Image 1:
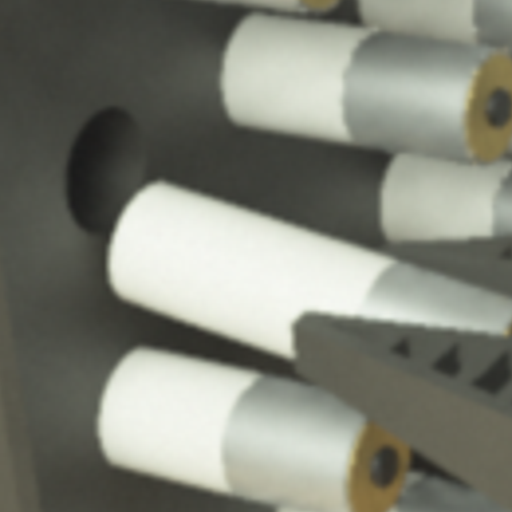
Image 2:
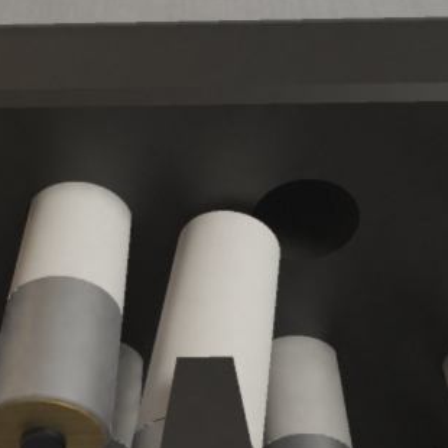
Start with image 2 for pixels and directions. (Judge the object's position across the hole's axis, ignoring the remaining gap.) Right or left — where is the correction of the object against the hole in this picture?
Right

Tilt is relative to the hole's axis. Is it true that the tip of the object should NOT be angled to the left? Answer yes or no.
no

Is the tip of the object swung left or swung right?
It's swung right.

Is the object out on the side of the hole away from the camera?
Yes
